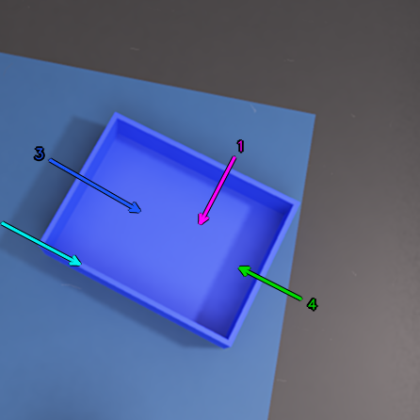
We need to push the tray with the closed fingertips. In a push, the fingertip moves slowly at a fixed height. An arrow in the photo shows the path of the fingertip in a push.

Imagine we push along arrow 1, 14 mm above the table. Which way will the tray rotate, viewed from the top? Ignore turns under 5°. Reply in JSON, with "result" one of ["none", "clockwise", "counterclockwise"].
{"result": "clockwise"}
